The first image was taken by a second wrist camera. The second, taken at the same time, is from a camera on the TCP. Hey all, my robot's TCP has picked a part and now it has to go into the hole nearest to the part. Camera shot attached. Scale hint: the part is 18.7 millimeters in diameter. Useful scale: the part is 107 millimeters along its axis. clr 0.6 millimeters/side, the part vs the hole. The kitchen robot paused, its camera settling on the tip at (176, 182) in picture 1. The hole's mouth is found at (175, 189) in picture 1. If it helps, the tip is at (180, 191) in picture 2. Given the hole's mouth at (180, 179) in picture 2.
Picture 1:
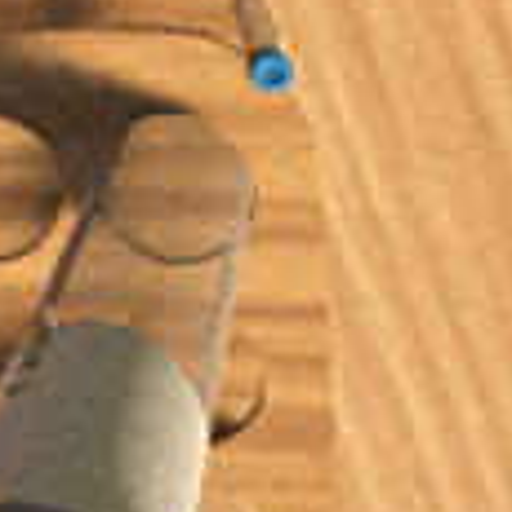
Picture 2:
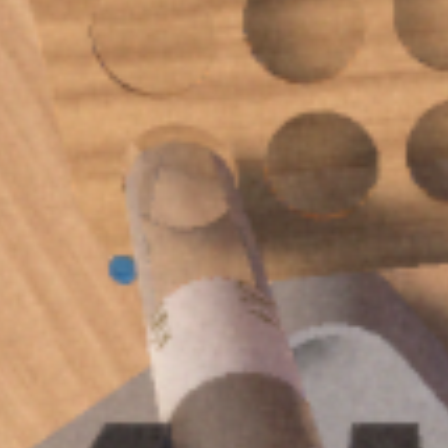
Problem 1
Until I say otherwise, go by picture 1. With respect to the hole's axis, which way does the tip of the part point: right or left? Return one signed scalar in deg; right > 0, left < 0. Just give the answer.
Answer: 10

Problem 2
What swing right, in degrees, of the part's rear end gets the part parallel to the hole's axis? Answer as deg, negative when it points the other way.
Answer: 10

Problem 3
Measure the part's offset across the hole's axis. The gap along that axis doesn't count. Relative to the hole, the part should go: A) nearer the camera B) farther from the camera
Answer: B

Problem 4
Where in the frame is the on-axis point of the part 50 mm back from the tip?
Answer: (108, 398)

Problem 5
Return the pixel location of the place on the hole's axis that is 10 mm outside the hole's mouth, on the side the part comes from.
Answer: (179, 223)

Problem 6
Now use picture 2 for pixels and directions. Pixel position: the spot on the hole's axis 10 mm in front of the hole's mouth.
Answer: (175, 203)

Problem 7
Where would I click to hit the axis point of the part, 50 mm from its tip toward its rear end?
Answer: (213, 325)

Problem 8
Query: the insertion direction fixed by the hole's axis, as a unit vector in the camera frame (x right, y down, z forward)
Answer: [-0.09, -0.57, 0.82]

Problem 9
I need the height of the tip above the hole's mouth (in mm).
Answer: 1.6 mm

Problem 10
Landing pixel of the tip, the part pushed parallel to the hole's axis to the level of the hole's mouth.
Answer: (181, 187)

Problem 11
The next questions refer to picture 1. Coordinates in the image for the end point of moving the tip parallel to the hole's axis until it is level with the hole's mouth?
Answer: (176, 177)
